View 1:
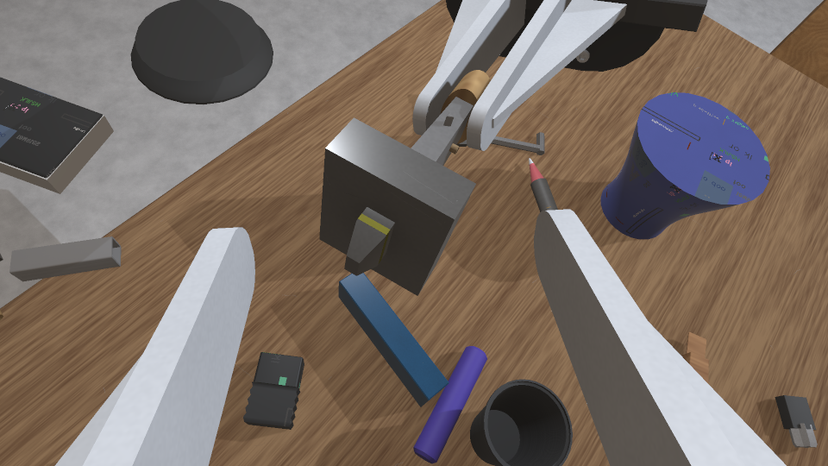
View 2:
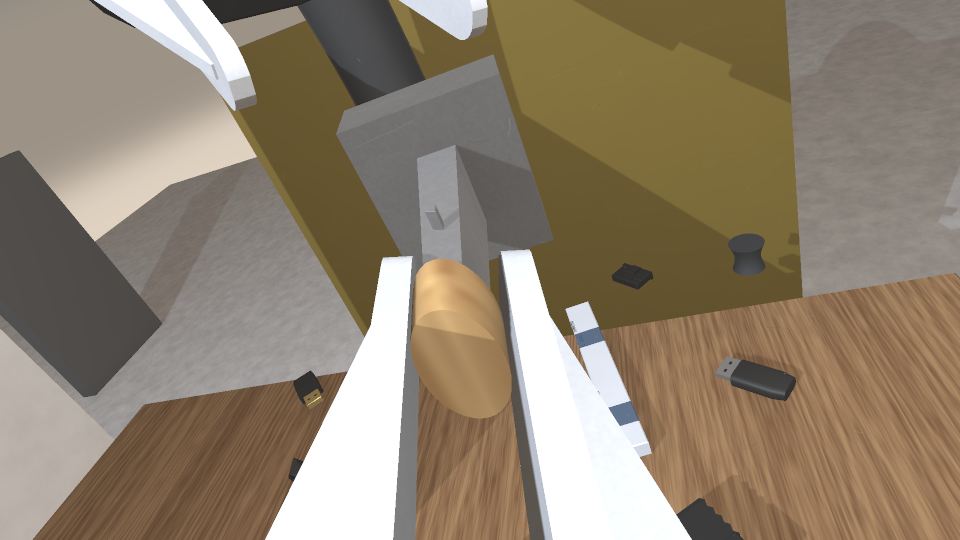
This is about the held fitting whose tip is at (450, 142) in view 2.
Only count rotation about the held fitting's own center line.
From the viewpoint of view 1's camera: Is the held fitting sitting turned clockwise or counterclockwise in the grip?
Clockwise
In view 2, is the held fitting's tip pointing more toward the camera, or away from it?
Away
